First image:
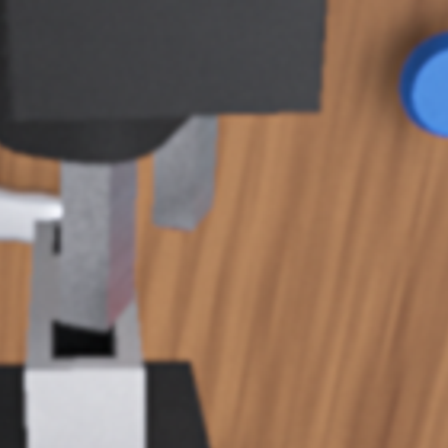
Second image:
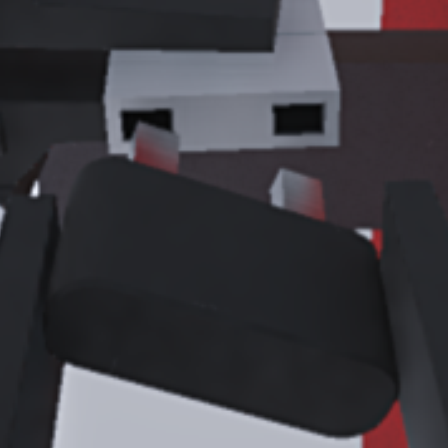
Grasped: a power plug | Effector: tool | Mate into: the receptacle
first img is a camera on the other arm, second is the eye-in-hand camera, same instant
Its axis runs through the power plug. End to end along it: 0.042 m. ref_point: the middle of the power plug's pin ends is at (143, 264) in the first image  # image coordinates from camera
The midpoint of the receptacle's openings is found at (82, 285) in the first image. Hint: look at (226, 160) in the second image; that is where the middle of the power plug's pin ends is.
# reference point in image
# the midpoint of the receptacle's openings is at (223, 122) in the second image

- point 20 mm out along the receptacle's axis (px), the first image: (77, 65)
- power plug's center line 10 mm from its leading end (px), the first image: (146, 158)
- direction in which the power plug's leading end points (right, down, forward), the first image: [0.00, 0.88, 0.48]
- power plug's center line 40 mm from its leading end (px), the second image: (223, 352)
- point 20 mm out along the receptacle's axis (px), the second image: (226, 200)
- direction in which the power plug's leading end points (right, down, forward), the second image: [0.01, -0.54, 0.84]
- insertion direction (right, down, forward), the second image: [-0.03, -0.52, 0.85]
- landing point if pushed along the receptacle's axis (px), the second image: (226, 154)
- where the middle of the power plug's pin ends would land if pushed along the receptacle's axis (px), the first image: (143, 282)
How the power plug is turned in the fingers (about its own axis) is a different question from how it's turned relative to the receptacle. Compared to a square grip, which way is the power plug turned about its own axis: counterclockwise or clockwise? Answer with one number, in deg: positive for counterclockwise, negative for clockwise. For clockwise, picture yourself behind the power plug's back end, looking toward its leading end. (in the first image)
-23
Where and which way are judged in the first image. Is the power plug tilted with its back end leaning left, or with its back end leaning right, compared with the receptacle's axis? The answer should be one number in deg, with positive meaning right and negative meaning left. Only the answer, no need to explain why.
2
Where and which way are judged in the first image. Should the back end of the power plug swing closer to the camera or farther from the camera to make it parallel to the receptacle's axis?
farther
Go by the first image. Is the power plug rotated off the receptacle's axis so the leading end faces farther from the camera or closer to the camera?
farther
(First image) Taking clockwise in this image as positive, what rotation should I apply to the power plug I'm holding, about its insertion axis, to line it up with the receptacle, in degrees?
-23°
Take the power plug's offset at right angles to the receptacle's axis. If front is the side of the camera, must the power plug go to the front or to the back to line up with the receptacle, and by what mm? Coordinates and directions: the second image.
To the front, 5.5 mm.
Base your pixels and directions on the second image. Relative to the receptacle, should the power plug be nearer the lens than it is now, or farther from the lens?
Nearer
